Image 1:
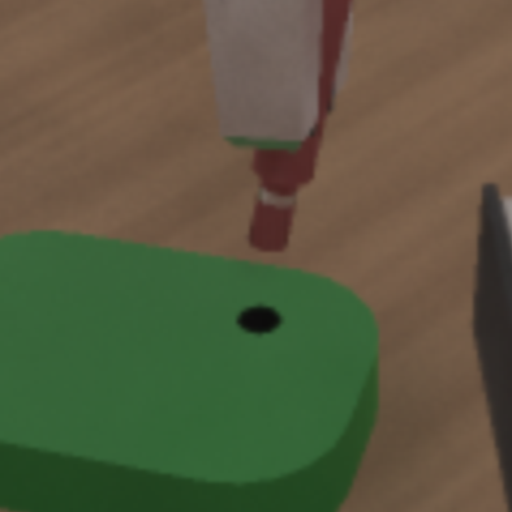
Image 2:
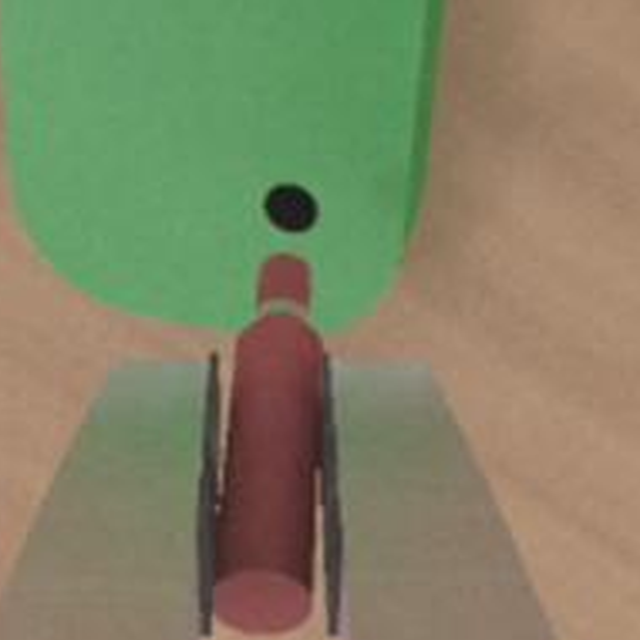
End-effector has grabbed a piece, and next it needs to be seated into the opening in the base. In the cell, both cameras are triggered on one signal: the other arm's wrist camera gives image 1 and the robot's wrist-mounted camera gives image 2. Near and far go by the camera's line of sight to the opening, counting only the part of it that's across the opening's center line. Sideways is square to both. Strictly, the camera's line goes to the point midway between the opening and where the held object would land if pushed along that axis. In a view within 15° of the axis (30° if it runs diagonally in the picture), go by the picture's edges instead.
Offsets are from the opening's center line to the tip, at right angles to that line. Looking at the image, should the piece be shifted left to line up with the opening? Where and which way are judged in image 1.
Yes

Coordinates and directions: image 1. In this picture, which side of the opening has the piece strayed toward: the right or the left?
It has strayed toward the right.

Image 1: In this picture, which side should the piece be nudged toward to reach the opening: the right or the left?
It should be nudged toward the left.

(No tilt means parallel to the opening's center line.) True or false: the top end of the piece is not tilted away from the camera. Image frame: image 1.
False

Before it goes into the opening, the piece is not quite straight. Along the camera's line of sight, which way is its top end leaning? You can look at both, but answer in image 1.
Away from the camera

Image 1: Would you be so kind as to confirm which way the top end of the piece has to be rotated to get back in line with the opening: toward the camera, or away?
Toward

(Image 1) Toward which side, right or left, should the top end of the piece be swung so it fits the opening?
left

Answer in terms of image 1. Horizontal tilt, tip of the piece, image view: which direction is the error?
Left

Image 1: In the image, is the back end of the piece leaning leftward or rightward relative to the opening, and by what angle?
Rightward, 12.2°

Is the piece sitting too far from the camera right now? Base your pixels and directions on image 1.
Yes

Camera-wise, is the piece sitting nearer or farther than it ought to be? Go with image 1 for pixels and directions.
farther
